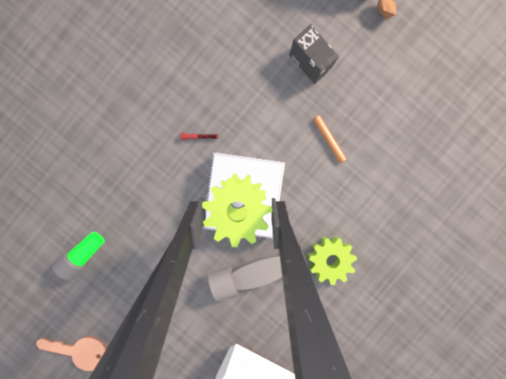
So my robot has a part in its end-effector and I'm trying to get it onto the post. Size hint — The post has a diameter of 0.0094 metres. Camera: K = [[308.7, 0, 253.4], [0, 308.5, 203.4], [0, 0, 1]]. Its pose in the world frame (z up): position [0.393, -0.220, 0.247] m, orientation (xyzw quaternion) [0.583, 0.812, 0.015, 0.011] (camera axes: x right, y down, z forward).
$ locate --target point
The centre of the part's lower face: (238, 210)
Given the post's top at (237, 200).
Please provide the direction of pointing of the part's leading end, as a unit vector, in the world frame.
[0.01, 0.00, -1.00]

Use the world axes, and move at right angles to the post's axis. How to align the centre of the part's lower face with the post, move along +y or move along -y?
-y

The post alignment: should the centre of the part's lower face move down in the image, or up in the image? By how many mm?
5 mm up

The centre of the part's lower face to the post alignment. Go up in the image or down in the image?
up

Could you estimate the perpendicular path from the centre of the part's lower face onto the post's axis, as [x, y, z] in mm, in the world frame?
[-4.7, -2.3, 0.0]

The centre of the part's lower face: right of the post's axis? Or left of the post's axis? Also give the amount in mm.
1 mm right

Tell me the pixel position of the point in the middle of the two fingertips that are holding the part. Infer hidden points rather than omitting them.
(238, 207)

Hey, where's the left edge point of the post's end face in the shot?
(231, 200)

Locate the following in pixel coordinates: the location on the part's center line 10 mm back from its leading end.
(237, 211)

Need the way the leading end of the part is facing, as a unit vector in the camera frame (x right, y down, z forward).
[0.00, -0.03, 1.00]

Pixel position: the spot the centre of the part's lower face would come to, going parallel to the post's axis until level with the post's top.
(238, 209)

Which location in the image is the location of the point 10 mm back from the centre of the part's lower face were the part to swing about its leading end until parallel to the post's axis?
(237, 211)
